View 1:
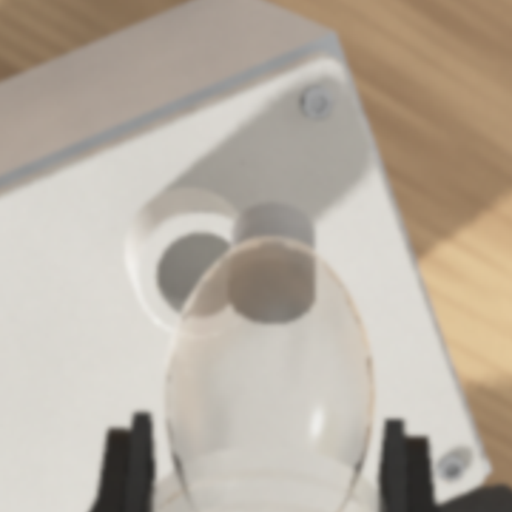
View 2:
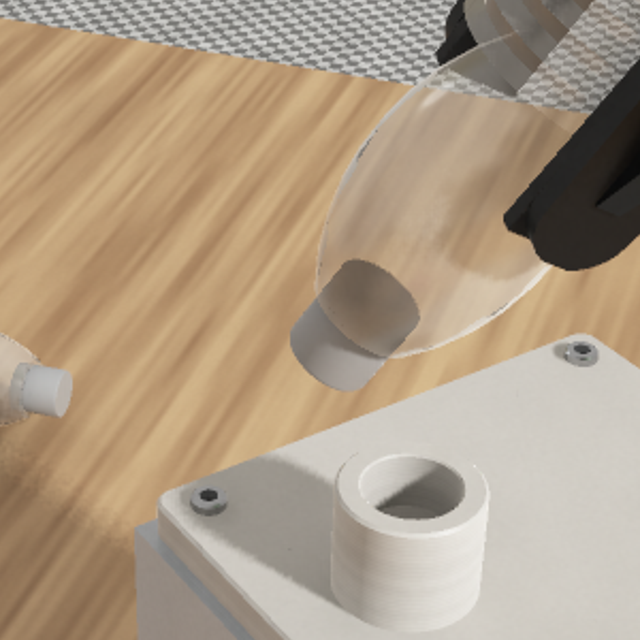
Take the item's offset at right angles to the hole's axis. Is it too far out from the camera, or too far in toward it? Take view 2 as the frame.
Too far out from the camera, 4 mm.
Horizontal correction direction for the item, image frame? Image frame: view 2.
right
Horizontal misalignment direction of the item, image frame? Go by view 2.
left
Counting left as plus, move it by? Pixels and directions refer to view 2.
-10 mm
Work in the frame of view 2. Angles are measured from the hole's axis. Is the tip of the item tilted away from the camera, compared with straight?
Yes
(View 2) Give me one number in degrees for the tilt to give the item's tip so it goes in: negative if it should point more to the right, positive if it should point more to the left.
-32°
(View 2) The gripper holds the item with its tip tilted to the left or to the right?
The tip is tilted to the left.
